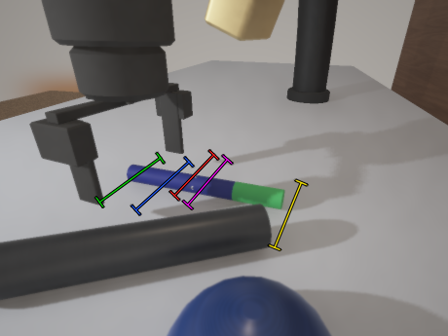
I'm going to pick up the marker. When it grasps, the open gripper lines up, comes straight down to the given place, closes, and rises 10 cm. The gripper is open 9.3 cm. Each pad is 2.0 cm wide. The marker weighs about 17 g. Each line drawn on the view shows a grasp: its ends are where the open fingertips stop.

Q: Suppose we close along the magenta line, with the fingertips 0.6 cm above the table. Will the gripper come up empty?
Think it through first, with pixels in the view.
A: Open fingertips: [187, 204] and [227, 159]
Way in: clear.
The fingers overlap it by 1.0 cm from their tips.
Width at the pads: 1.5 cm
Once gripped, the pads press on it head-on.
Weight: about 17 g
Center of mass: [202, 185], 0.1 cm horizontally from the middle of where it's gripped
The pads can hold that.
Answer: No
